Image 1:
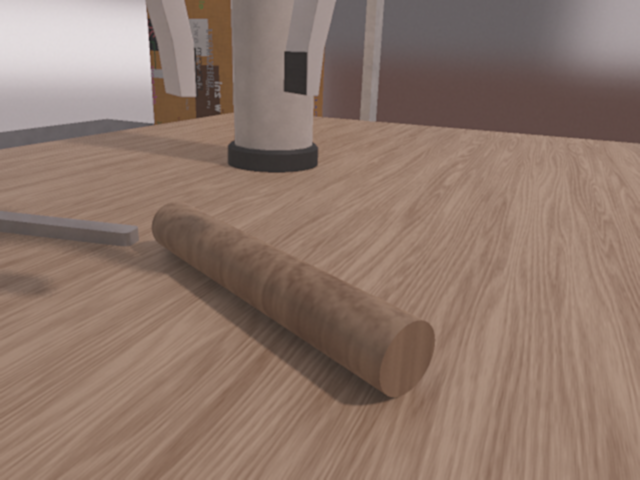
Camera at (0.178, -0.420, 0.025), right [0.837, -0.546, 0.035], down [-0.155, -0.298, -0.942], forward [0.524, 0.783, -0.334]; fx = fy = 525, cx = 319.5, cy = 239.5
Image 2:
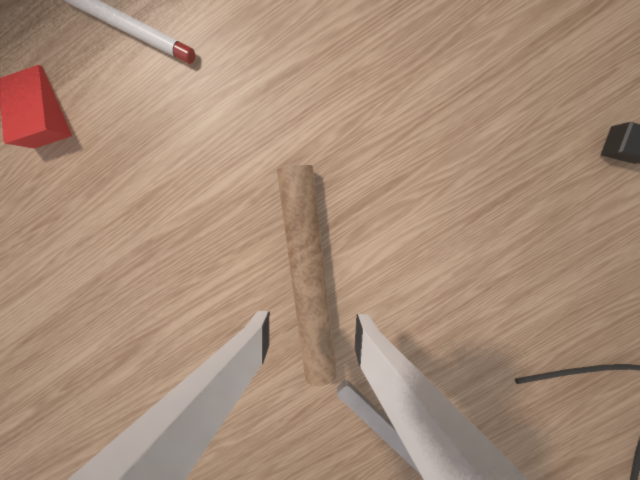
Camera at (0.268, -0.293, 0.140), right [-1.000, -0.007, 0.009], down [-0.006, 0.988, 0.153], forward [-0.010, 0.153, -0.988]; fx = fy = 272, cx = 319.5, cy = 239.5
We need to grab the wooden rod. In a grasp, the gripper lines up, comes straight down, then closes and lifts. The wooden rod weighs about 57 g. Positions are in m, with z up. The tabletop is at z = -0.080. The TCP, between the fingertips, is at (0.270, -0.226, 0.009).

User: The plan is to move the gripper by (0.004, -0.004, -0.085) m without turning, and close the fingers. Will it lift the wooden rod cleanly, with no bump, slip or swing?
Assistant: Yes.

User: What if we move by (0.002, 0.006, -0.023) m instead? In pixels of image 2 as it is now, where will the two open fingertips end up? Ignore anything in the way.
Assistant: (272, 320) and (345, 322)

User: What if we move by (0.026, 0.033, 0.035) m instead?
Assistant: (192, 445) and (301, 448)
